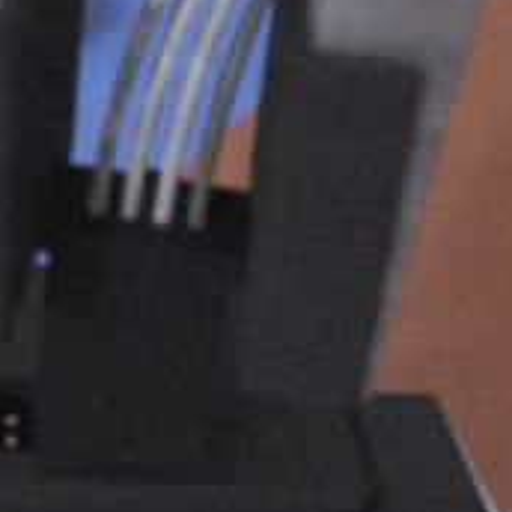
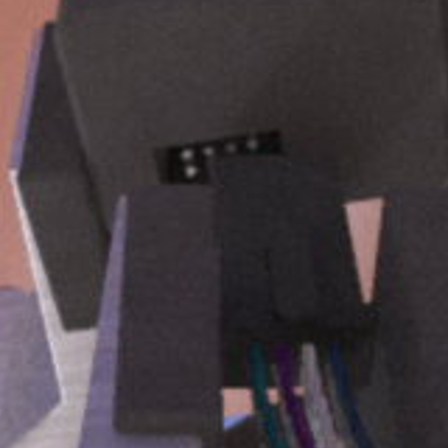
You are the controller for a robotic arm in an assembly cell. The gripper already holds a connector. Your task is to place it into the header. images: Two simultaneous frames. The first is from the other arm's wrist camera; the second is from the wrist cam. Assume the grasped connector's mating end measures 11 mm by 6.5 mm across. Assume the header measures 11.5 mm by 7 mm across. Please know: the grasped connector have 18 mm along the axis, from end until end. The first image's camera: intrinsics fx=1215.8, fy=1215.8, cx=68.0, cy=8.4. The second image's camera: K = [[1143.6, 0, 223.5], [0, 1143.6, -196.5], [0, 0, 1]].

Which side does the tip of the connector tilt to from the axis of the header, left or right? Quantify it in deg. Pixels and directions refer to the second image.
Left, 0.6°
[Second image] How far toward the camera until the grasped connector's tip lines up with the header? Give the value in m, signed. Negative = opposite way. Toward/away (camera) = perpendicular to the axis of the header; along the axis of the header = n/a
0.0013
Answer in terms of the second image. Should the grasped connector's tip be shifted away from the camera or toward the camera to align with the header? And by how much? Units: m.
Toward, 0.0013 m
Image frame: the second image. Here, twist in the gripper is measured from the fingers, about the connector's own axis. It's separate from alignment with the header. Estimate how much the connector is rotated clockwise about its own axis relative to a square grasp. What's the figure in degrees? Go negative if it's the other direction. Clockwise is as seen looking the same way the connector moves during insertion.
0.0
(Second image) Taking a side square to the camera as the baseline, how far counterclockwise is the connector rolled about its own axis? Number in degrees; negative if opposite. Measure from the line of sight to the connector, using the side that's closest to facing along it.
-8.7
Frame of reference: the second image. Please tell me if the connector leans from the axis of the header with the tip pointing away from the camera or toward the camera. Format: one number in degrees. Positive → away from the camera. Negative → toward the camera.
-2.7
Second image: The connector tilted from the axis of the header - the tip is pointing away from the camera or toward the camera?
Toward
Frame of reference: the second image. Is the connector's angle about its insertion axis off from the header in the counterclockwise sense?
No.
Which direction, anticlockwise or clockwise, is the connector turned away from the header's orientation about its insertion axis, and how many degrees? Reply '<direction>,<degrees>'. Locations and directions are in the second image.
clockwise,11.8
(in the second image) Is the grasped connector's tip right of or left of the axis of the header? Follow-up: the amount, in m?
Right, 0.0044 m
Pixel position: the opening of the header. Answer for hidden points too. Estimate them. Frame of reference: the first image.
(55, 414)
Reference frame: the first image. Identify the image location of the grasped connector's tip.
(119, 429)
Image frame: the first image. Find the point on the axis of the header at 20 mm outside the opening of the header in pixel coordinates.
(75, 161)
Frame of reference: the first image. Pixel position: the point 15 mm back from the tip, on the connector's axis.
(142, 249)
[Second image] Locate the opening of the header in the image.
(221, 169)
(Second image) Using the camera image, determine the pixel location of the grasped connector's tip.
(271, 179)
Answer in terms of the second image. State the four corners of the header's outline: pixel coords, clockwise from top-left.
(151, 149), (279, 128), (290, 189), (166, 208)
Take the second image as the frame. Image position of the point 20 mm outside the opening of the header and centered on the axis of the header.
(231, 358)
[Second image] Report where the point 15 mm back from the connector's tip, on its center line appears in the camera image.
(289, 321)
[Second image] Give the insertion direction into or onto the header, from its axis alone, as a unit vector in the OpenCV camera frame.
[-0.04, -0.41, 0.91]
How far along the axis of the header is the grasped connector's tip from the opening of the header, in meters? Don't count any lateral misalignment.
0.0004 m
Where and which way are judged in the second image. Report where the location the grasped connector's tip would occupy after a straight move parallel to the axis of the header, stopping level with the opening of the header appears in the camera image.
(271, 177)
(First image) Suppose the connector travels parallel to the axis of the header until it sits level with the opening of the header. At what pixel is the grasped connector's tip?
(119, 433)
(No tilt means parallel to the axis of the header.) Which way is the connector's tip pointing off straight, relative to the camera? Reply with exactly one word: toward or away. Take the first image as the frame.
away
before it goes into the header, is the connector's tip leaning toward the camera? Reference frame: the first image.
no
